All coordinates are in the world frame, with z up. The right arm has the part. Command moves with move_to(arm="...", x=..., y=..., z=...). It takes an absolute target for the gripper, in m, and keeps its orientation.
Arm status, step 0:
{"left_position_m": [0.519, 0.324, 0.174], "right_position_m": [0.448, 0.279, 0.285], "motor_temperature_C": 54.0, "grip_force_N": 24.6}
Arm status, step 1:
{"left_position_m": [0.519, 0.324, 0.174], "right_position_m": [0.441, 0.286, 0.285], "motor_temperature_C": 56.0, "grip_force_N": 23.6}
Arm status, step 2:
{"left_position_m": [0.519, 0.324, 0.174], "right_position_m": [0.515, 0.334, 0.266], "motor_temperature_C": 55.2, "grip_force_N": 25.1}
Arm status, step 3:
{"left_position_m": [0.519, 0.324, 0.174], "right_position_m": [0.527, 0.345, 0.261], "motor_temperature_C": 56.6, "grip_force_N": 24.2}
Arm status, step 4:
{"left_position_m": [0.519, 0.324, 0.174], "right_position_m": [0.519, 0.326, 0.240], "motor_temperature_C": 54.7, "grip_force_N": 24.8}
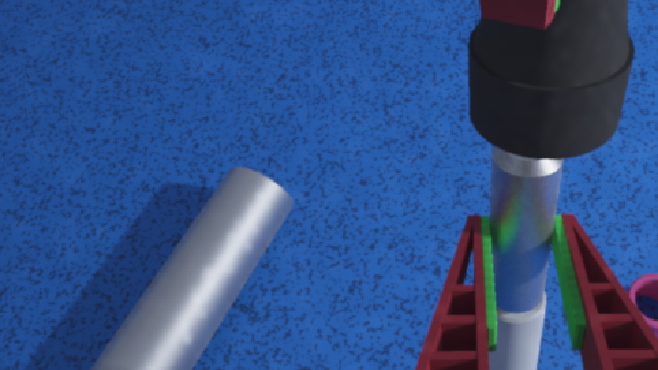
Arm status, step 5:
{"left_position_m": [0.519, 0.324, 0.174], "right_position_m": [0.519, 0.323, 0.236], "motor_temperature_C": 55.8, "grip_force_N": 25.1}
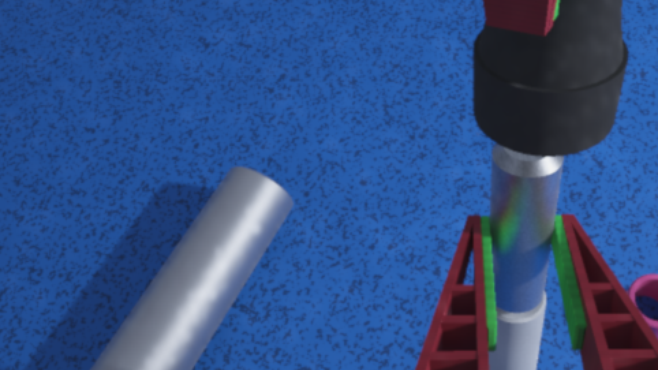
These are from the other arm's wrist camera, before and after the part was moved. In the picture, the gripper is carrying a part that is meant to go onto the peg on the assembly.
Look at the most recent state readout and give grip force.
25.1 N
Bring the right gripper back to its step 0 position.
move_to(arm="right", x=0.448, y=0.279, z=0.285)
